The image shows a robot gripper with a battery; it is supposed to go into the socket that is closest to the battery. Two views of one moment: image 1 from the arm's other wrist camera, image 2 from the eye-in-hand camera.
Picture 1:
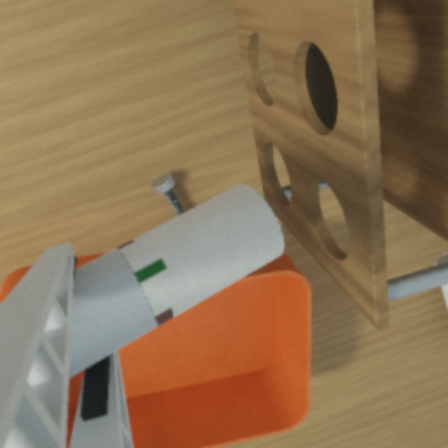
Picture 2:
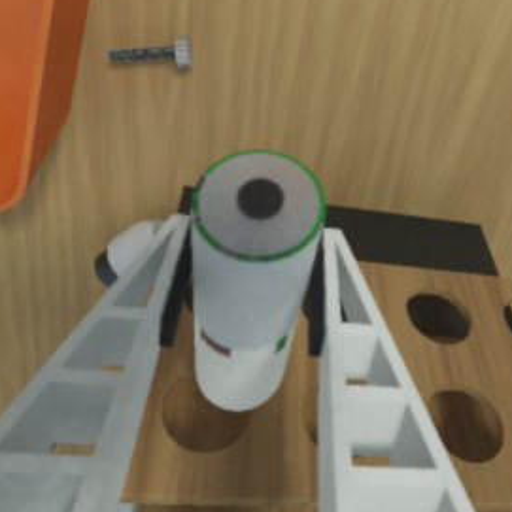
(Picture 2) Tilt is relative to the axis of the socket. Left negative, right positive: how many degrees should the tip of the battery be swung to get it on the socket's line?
-3°

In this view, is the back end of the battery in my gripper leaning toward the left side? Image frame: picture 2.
Yes

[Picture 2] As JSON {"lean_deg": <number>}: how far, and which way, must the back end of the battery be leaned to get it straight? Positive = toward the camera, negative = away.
{"lean_deg": -15}

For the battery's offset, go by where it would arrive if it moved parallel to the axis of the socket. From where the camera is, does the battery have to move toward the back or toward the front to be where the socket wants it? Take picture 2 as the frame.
front

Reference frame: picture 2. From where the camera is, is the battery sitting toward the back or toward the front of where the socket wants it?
back

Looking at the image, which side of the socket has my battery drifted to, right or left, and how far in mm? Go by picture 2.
Right, 5.4 mm

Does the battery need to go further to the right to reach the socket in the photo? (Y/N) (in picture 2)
N
